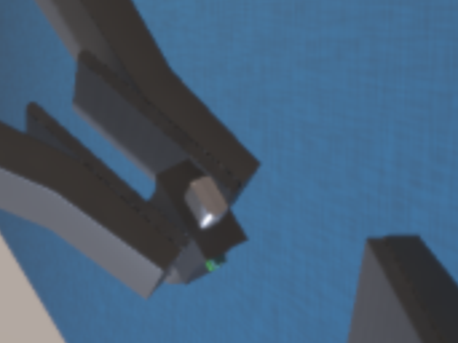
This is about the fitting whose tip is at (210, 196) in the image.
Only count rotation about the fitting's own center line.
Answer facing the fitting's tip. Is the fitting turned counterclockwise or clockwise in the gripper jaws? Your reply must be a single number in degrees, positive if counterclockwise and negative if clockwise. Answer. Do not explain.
-19
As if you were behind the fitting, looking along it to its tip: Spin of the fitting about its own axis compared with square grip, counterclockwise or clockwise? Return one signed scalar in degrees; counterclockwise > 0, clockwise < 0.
19
